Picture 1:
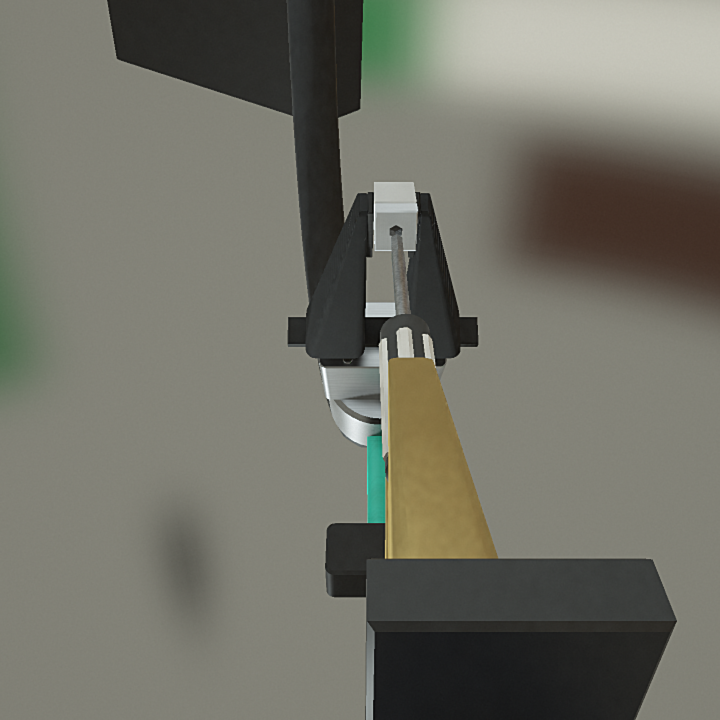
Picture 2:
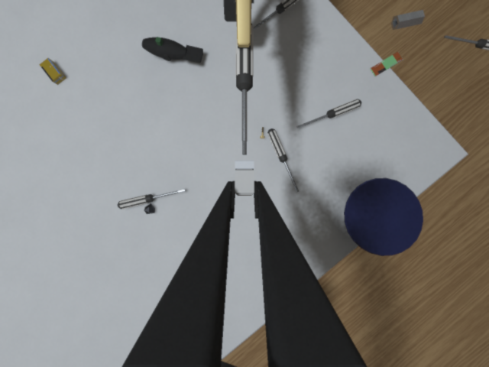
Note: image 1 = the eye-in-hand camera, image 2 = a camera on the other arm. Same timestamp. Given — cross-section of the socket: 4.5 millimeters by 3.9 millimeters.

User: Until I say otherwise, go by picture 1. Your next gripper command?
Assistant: It's lined up and straight, so slide it straight in.
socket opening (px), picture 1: (395, 231)
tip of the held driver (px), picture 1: (396, 239)
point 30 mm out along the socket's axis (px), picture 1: (400, 280)
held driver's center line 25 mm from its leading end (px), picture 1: (400, 280)
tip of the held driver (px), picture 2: (244, 154)
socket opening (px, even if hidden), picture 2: (244, 162)
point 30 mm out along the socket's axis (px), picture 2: (244, 121)
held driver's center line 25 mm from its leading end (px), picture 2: (244, 121)
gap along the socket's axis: 5.3 mm
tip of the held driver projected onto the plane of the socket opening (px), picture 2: (244, 162)
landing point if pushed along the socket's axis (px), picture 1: (395, 231)
